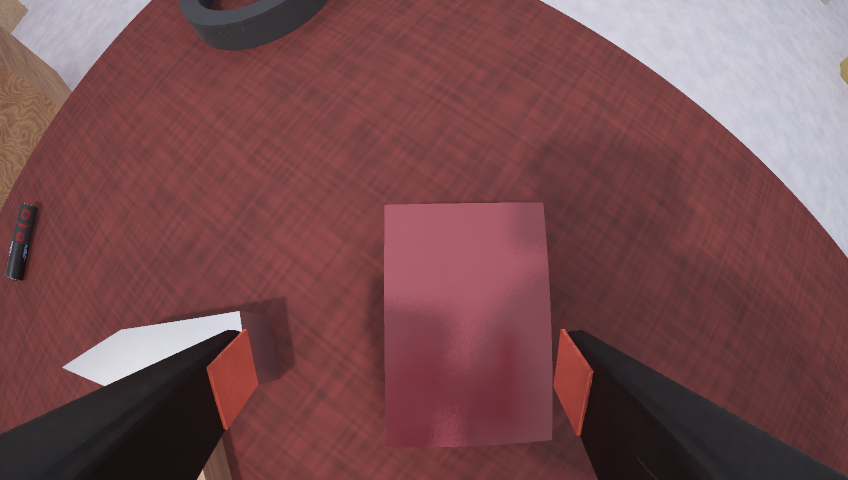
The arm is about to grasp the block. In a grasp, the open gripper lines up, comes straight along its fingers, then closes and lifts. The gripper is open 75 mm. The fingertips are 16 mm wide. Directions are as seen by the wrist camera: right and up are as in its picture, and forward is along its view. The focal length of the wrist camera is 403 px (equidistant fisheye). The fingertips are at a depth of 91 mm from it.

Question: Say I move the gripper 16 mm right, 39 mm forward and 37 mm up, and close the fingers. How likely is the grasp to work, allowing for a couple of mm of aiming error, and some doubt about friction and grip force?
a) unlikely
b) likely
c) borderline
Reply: a

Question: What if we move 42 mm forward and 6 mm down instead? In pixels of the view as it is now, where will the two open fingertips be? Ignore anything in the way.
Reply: (301, 341) and (517, 341)

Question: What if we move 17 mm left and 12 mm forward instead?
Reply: (218, 341) and (482, 349)
